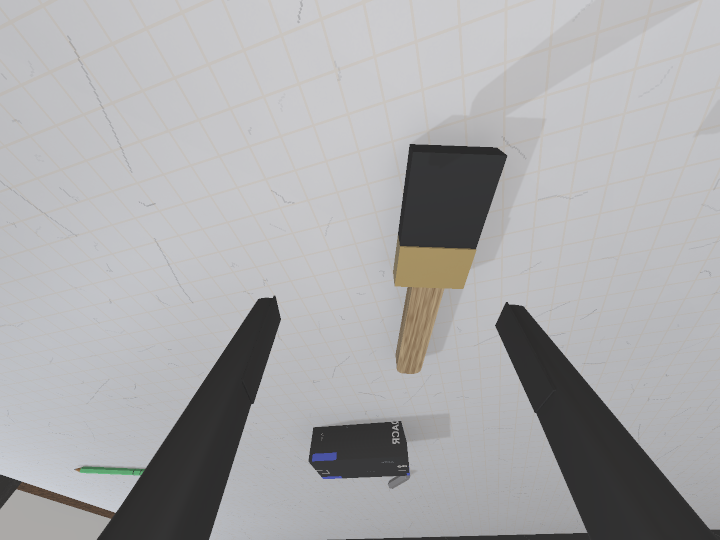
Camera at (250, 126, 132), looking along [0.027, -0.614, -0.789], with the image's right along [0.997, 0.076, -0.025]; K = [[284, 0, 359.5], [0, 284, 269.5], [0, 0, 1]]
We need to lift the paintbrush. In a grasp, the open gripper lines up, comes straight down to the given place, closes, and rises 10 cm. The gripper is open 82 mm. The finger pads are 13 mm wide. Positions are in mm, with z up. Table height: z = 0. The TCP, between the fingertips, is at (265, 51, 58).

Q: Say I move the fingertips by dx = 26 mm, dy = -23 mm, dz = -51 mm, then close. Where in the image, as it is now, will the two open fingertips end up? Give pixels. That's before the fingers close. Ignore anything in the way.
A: (351, 274) and (497, 278)

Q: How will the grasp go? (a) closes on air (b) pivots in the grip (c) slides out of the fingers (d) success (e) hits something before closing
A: d

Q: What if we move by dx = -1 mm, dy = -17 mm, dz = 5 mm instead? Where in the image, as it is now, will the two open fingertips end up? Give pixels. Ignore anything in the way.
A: (278, 347) and (486, 353)

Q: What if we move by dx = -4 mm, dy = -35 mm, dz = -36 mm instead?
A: (294, 304) and (444, 308)
